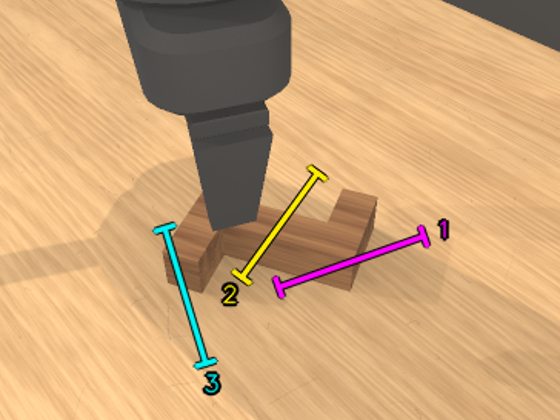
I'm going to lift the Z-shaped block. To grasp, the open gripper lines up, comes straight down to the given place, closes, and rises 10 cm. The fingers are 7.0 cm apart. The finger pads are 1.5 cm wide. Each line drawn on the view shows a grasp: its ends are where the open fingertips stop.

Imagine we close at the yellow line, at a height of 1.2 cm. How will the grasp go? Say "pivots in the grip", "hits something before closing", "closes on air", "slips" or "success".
success
